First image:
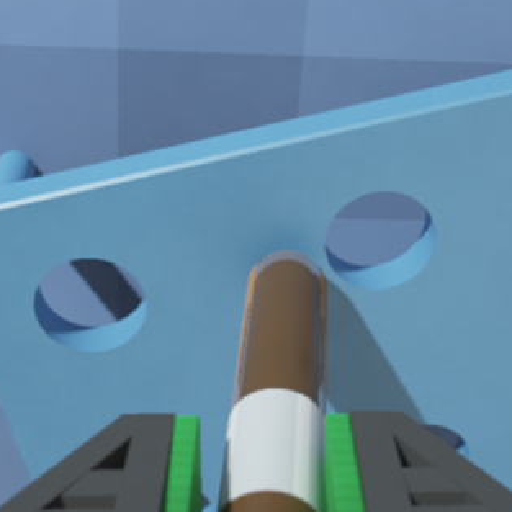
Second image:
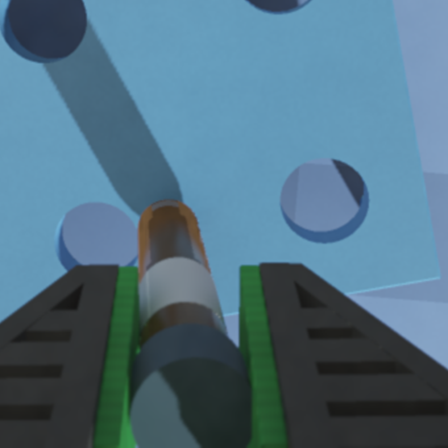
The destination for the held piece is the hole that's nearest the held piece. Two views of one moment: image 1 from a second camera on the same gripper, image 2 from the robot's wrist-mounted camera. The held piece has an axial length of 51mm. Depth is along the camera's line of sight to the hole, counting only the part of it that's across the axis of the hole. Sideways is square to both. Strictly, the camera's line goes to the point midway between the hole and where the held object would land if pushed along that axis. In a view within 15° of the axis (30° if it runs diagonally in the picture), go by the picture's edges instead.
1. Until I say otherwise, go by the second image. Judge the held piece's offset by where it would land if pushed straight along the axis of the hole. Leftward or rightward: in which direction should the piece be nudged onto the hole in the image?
Leftward
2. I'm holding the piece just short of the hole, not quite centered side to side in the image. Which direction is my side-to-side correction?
Leftward.
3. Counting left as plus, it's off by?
-8.8 mm
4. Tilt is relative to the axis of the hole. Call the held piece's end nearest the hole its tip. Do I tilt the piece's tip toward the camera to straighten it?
Yes.
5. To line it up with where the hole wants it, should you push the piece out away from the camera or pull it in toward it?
Push out
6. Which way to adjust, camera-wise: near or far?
Far.
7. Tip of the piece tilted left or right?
Left
